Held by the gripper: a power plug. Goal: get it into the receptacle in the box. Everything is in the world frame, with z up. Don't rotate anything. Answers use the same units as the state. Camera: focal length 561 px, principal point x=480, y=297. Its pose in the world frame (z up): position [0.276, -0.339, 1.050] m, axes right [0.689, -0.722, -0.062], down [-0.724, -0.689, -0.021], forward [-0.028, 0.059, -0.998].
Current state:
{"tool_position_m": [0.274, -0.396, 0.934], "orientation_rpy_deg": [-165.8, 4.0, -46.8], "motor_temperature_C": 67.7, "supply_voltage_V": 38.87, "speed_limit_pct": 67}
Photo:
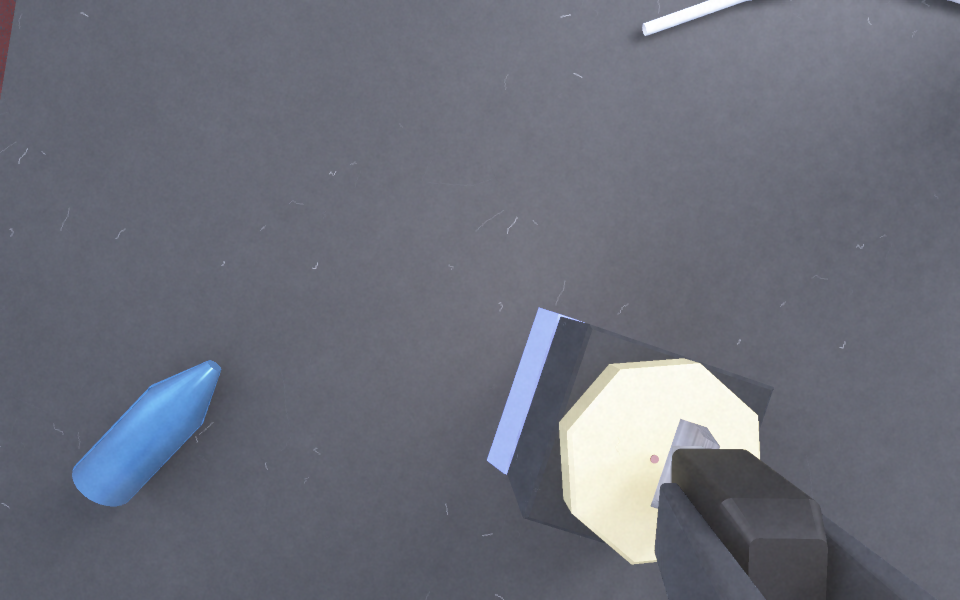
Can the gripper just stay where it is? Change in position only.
[0.000, 0.000, 0.000]

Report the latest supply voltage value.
38.87 V
